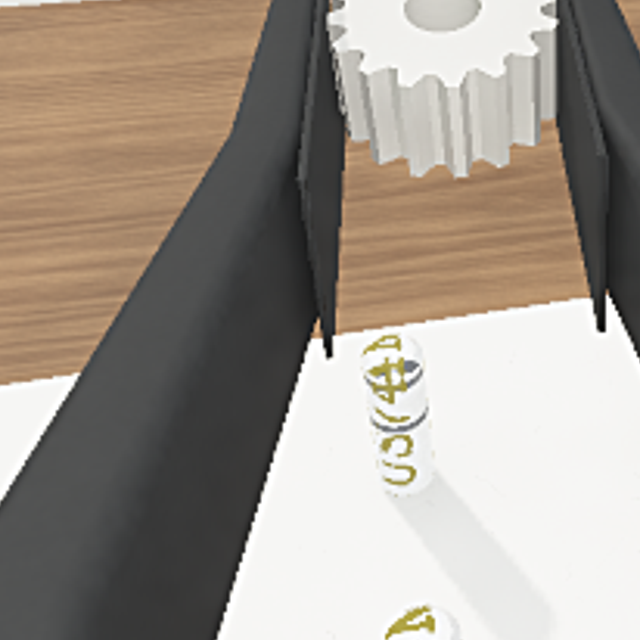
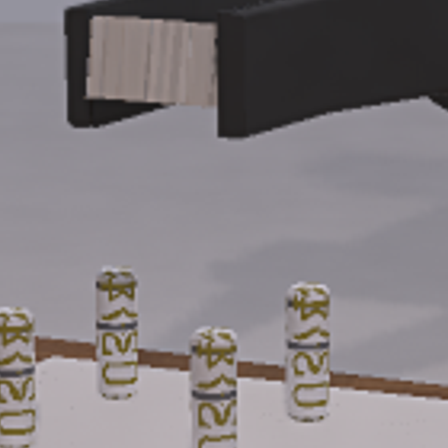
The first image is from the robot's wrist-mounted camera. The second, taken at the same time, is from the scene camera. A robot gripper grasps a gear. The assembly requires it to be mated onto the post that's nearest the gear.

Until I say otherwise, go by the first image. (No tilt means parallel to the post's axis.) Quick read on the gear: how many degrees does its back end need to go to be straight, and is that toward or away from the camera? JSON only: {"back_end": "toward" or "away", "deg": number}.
{"back_end": "away", "deg": 10}

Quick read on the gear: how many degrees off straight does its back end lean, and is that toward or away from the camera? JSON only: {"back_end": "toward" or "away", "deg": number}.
{"back_end": "toward", "deg": 10}

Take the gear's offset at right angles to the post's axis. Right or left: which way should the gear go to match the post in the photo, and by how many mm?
Left, 10 mm
